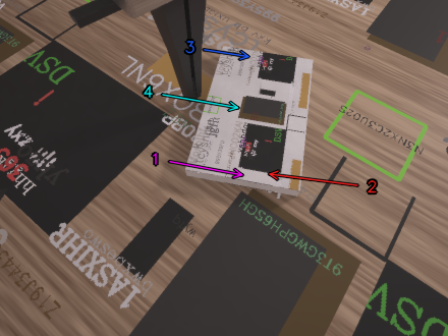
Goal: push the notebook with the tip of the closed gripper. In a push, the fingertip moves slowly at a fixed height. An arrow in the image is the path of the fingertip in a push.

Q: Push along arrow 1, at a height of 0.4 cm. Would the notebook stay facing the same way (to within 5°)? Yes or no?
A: No
